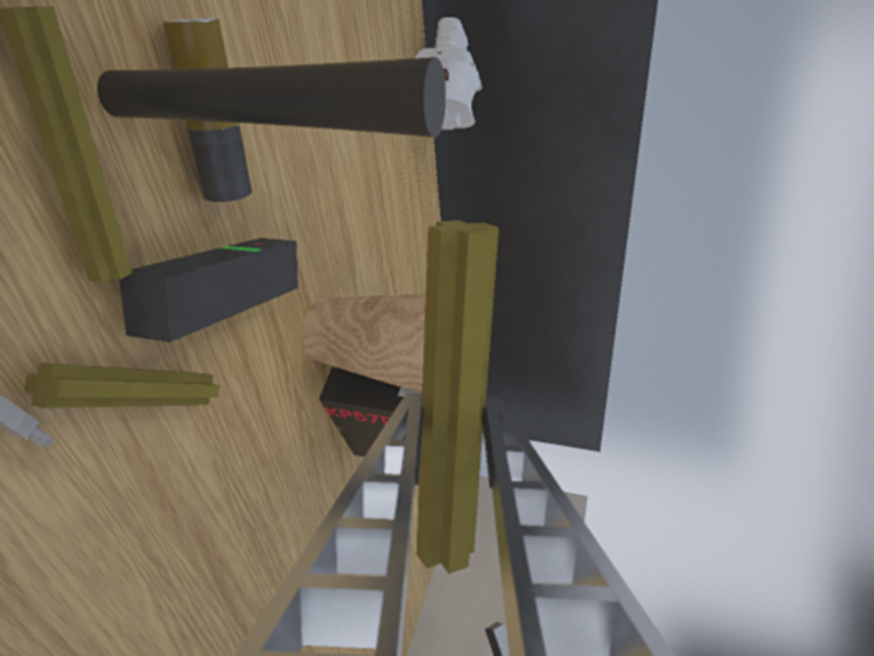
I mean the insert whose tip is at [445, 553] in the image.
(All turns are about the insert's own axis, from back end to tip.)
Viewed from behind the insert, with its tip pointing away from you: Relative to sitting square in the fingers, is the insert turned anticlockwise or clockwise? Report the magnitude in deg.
29 degrees anticlockwise
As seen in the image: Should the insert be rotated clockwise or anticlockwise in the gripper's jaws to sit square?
clockwise
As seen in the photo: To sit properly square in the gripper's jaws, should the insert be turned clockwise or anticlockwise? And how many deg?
29 degrees clockwise
